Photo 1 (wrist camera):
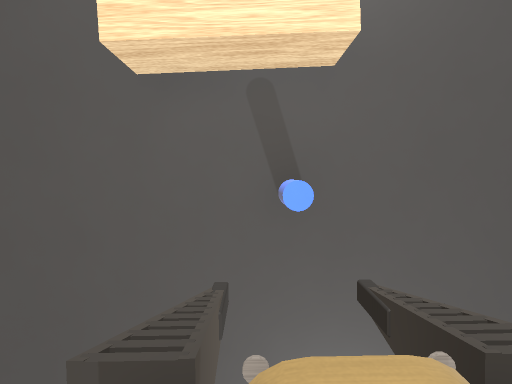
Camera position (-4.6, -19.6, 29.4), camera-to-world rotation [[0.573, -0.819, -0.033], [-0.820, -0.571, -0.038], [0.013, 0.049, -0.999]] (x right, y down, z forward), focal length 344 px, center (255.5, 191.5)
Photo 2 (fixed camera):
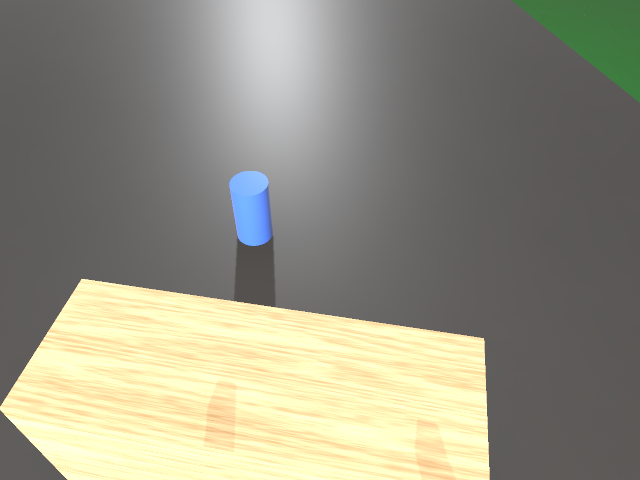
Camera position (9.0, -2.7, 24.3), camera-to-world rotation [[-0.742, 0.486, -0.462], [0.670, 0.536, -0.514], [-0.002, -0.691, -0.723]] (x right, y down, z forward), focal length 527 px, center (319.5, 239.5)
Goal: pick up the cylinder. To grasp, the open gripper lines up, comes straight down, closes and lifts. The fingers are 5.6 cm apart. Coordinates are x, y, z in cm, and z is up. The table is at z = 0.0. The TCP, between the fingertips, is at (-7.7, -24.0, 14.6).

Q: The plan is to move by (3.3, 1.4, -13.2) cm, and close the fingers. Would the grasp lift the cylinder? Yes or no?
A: Yes

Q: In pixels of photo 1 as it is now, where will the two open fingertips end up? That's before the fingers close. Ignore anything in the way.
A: (248, 195) and (316, 194)
